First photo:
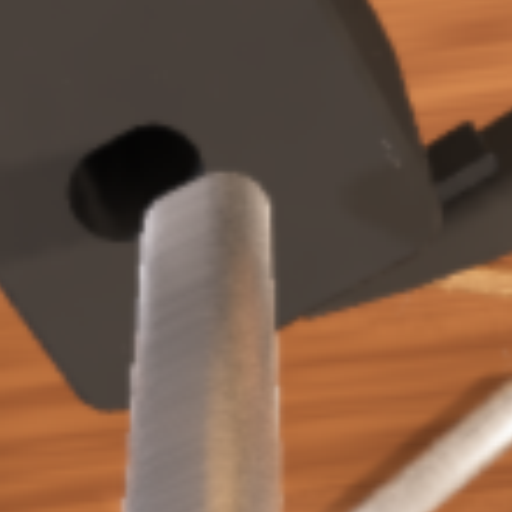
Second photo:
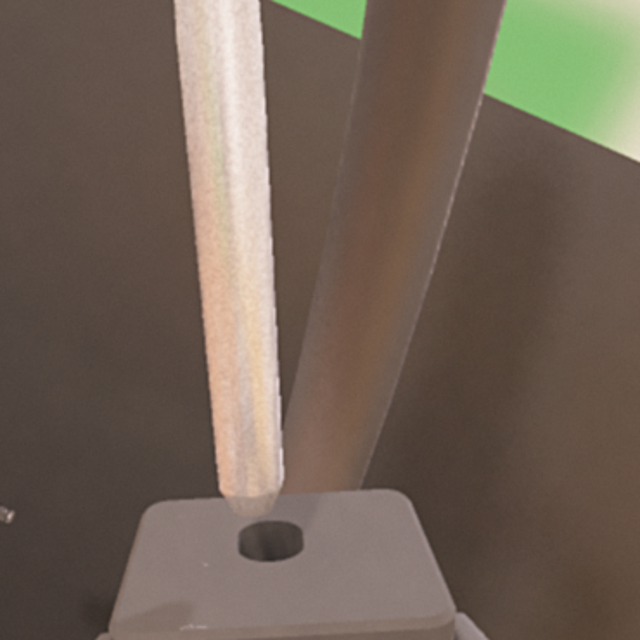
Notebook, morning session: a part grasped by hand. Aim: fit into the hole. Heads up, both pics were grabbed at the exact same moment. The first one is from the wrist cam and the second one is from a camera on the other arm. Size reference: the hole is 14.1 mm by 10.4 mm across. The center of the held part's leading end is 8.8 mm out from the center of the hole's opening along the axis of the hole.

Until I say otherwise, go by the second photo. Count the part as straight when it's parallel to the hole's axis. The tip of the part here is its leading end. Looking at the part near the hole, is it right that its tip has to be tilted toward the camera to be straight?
No

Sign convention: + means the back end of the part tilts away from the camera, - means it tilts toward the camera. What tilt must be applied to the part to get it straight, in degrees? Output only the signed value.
-2

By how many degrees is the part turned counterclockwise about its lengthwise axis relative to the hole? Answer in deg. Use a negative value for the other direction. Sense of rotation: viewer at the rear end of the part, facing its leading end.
-3

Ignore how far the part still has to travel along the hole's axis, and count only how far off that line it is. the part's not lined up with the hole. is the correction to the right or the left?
to the right

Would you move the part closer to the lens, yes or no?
No

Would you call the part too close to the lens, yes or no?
Yes

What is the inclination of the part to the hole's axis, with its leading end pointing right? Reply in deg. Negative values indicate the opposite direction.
0

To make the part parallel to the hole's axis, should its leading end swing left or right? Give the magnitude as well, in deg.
0 deg
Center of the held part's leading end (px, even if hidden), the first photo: [207, 204]
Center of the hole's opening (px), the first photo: [136, 184]
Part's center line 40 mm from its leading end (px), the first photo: [204, 422]
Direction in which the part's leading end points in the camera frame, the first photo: [0.01, -0.63, 0.78]
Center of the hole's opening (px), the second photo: [270, 540]
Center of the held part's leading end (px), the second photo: [253, 507]
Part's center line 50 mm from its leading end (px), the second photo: [222, 74]
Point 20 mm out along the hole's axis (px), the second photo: [262, 413]
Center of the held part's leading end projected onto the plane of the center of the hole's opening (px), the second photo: [257, 561]
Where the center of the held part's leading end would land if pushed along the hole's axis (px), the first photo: [204, 167]
